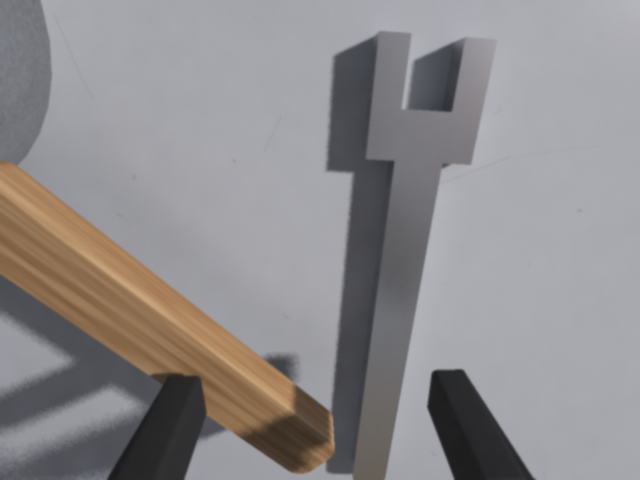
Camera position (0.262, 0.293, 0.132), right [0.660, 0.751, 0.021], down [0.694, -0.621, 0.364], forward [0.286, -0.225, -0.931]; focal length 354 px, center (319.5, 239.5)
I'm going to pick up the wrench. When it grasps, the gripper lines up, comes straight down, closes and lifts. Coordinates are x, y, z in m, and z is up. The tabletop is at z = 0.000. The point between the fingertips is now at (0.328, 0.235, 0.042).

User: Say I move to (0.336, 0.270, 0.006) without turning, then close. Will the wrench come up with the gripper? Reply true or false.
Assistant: true
